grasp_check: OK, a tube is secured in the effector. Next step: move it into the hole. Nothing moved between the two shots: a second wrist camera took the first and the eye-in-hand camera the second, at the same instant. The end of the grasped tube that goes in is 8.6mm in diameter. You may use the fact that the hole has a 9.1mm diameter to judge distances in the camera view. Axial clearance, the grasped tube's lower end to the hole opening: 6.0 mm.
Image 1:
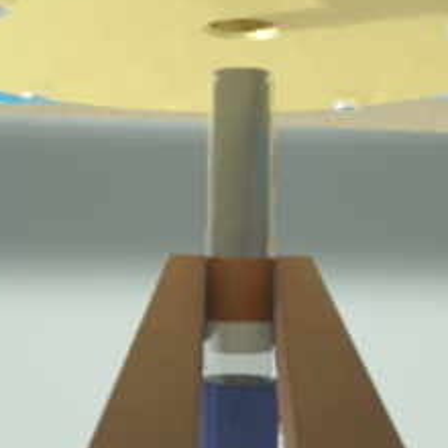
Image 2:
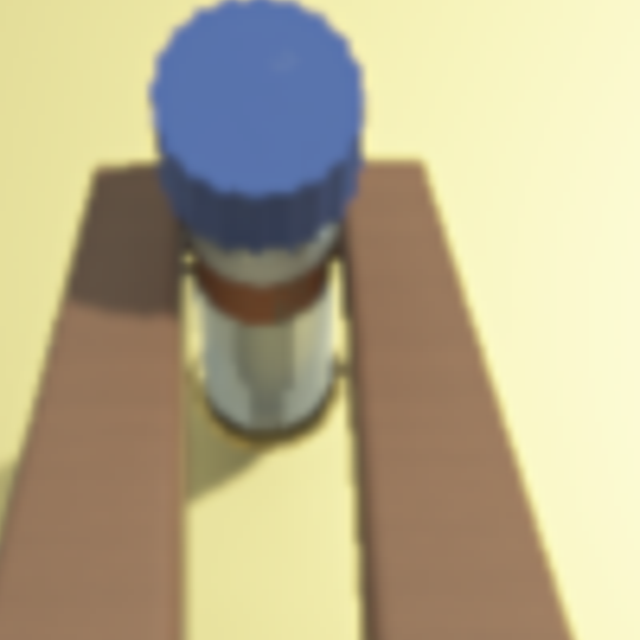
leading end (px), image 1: x=242, y=73
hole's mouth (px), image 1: x=242, y=29
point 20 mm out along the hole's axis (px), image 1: x=240, y=180
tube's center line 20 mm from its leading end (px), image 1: x=240, y=225
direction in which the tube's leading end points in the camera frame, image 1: [0.01, -1.00, 0.04]
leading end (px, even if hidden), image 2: x=266, y=369
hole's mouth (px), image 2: x=266, y=379
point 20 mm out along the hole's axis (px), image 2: x=264, y=291
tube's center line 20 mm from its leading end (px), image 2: x=263, y=276
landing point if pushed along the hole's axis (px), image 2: x=267, y=393
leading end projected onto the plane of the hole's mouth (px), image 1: x=242, y=27
